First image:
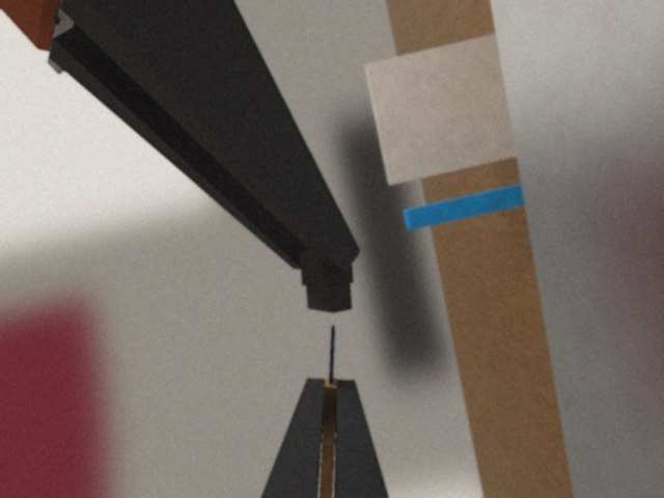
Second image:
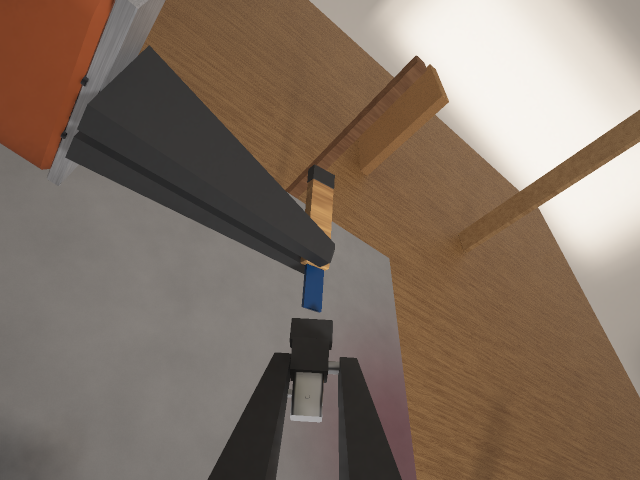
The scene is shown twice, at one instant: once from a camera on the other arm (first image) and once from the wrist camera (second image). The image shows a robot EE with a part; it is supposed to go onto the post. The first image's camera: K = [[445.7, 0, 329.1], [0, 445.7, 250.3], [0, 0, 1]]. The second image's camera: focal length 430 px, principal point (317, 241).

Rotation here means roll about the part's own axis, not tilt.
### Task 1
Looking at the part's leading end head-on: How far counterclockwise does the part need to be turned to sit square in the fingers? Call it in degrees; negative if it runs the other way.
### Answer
0
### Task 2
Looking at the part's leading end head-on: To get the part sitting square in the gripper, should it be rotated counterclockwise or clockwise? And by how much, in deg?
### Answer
0°
